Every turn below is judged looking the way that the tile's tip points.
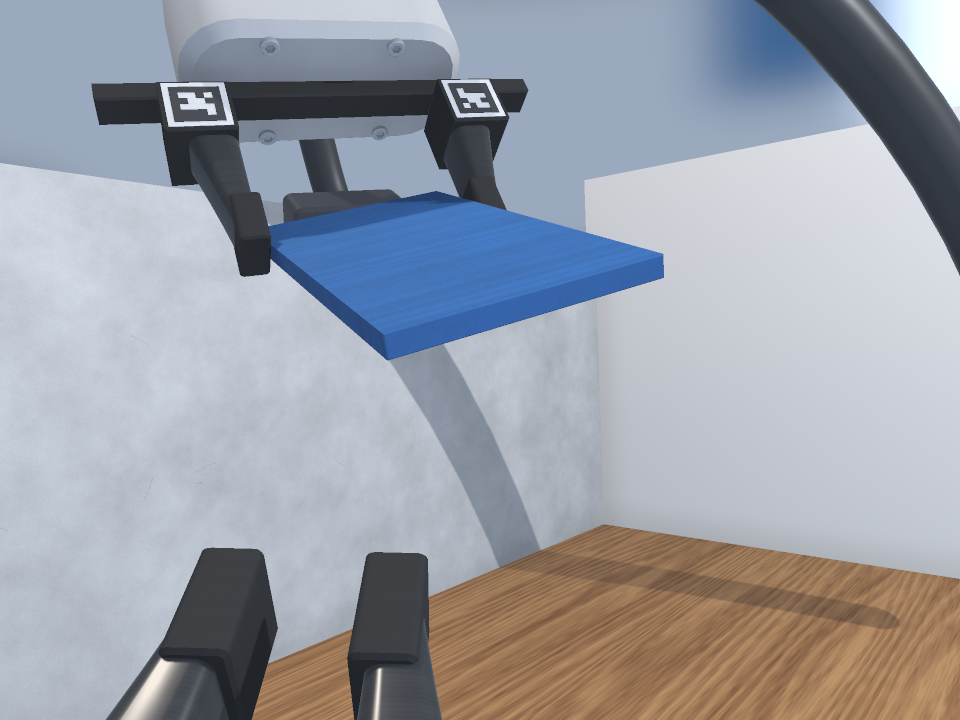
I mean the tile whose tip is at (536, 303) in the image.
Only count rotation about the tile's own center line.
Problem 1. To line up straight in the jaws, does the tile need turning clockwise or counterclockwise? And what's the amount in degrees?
Counterclockwise, 7°
